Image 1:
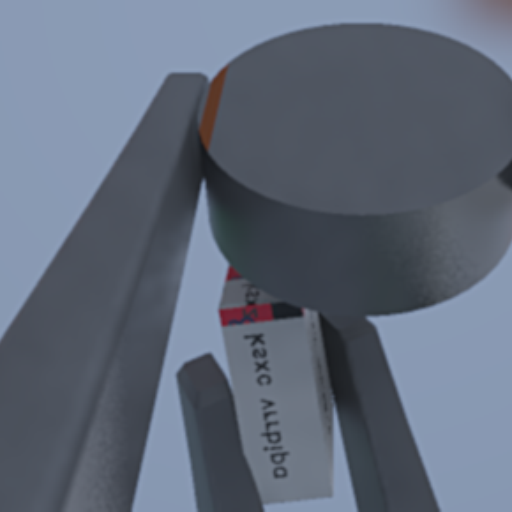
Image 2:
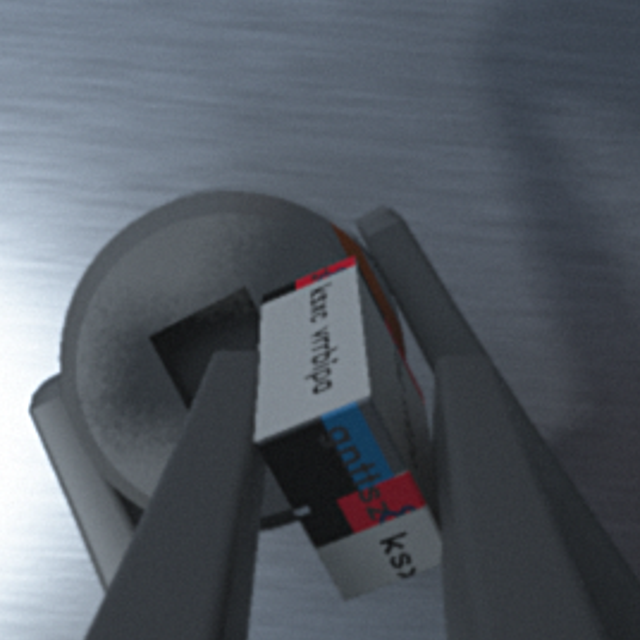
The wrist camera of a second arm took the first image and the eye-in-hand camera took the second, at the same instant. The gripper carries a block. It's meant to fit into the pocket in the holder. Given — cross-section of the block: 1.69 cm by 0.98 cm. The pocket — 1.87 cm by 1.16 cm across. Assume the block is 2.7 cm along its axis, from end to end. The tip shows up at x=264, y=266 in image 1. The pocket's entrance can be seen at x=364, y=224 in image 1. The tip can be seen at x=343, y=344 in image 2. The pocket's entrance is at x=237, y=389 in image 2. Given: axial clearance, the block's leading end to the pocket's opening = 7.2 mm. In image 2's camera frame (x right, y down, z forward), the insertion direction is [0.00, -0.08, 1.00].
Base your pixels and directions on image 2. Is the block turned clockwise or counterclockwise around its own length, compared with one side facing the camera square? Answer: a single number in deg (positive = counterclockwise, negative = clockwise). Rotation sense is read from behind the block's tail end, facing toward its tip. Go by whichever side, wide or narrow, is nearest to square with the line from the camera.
20
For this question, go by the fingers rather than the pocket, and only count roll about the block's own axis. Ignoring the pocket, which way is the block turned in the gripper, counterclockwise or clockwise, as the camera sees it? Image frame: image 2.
It's turned counterclockwise in the gripper.
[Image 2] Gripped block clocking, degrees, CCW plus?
+25°
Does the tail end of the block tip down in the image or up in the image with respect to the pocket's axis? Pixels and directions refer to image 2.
Down
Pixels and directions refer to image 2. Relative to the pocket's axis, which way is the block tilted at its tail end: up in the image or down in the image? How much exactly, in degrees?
18° down
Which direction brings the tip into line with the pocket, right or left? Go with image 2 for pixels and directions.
Left
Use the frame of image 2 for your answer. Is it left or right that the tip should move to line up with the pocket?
Left
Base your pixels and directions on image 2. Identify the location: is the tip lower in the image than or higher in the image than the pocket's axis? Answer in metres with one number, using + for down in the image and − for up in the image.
-0.0060
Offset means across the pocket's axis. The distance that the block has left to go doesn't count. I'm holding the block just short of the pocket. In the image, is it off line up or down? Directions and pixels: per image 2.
up
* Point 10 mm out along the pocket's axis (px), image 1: x=365, y=285
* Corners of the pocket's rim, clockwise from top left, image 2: x=148, y=336, x=245, y=286, x=327, y=441, x=230, y=490
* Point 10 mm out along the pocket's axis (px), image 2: x=231, y=410
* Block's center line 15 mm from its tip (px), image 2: x=350, y=424
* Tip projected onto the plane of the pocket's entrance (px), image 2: x=342, y=332
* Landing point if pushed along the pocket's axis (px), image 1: x=261, y=221
